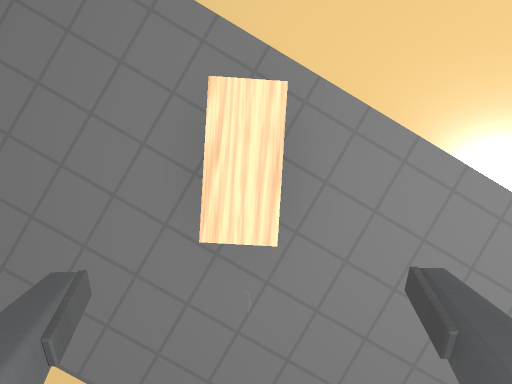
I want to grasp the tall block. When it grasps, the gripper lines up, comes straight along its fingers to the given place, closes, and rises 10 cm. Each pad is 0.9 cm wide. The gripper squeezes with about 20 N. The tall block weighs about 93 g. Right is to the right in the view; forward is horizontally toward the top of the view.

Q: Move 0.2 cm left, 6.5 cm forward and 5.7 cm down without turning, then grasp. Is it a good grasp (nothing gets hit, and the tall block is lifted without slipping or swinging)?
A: Yes.
